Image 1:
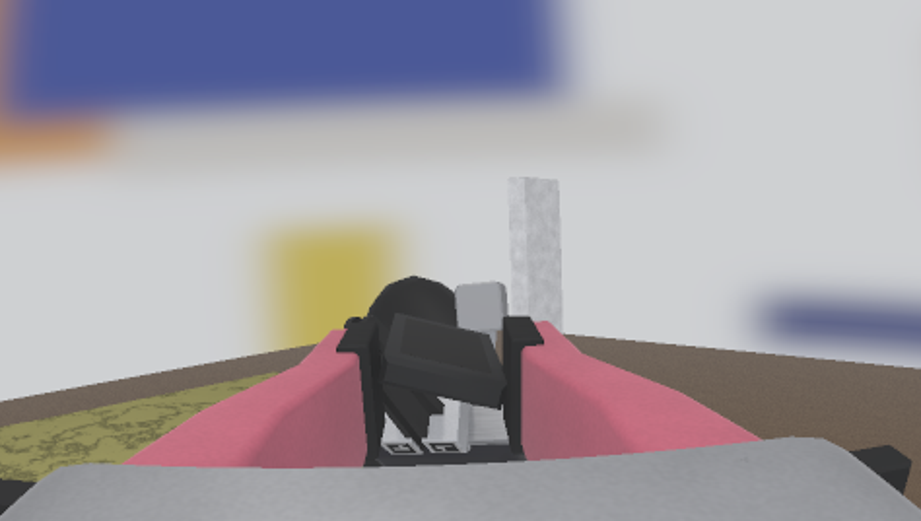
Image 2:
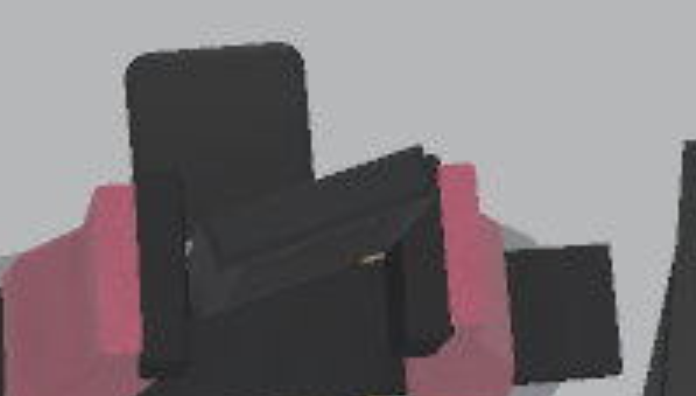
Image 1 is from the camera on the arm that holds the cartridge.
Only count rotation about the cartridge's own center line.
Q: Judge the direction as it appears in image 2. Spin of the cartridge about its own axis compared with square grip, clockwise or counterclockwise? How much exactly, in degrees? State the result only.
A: counterclockwise, 16 degrees
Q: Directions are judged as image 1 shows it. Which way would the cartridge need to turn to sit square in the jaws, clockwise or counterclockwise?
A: counterclockwise
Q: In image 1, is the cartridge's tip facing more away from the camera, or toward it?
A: away
